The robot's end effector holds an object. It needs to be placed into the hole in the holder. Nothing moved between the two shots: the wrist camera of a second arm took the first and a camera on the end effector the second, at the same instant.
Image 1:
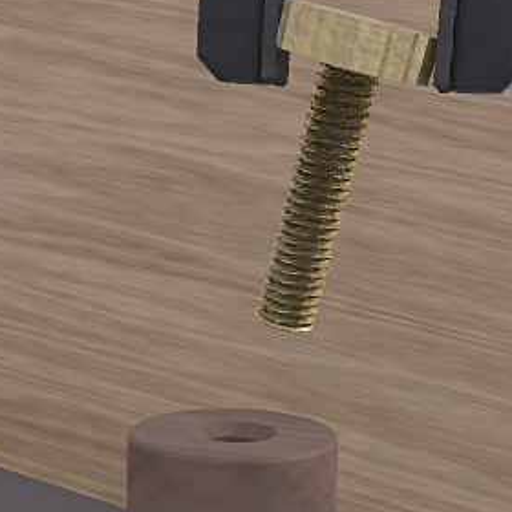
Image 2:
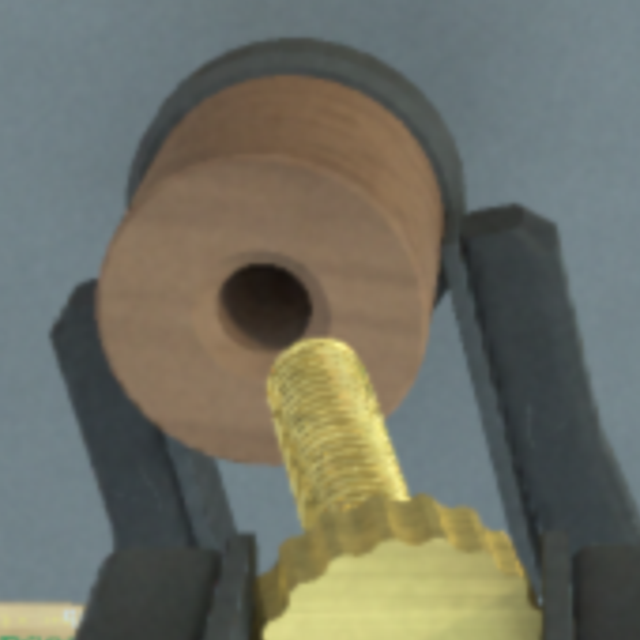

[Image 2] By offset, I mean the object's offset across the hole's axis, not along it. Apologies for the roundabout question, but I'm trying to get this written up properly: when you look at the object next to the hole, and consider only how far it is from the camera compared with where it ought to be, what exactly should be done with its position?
Move it farther from the camera
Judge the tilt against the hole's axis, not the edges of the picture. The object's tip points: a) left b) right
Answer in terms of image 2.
a
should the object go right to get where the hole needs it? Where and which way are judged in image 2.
no
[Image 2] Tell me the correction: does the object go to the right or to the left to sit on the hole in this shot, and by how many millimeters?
To the left, 4 millimeters
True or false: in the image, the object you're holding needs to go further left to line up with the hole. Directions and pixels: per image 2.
True
